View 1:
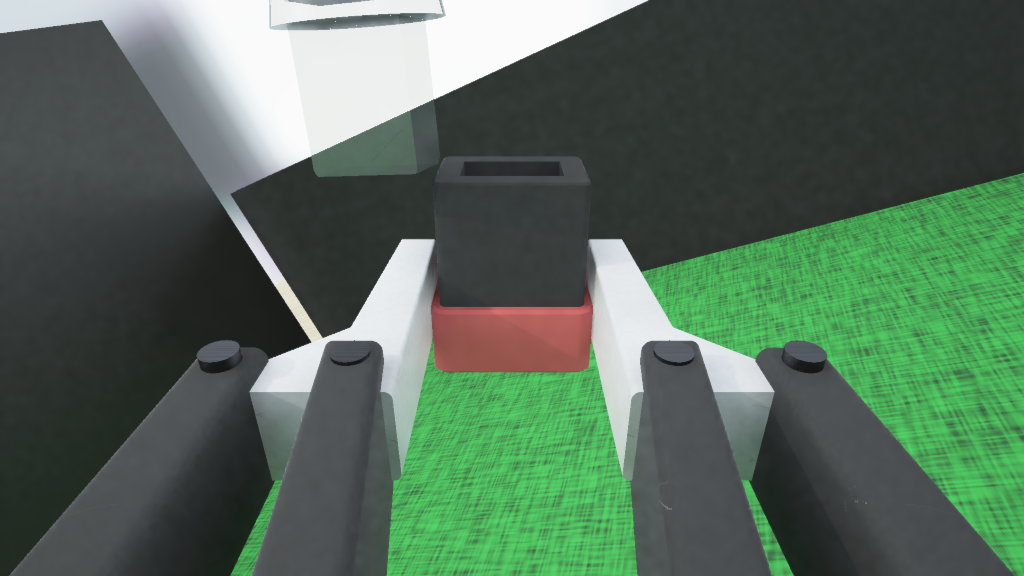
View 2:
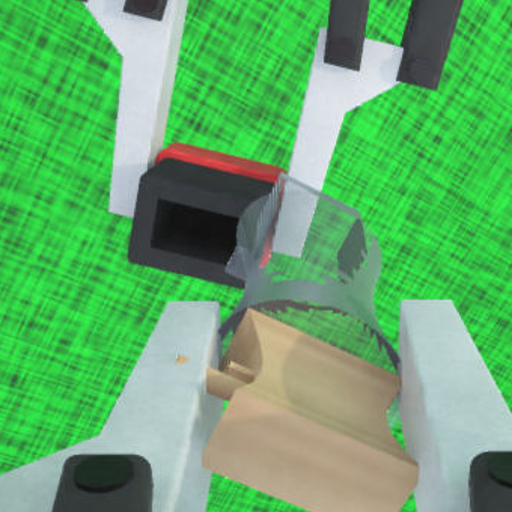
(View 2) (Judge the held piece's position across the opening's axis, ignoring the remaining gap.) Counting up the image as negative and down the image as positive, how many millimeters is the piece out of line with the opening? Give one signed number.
-4.5 mm
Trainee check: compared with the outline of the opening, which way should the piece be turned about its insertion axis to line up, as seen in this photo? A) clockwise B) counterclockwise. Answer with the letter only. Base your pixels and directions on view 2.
B
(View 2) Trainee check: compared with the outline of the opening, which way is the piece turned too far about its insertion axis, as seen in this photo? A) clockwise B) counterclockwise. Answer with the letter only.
A
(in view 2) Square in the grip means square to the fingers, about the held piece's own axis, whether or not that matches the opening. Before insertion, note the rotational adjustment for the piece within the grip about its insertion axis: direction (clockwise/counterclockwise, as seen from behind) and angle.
Counterclockwise, 27°
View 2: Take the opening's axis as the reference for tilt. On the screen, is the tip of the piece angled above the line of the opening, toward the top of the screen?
Yes
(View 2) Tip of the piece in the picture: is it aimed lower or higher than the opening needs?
higher
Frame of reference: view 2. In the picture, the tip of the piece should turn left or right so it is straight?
right
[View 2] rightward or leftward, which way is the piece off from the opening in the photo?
rightward
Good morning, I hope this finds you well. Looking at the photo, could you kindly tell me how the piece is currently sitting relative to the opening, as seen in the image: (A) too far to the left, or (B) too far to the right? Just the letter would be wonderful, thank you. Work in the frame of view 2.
B
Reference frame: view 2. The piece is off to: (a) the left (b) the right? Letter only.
b
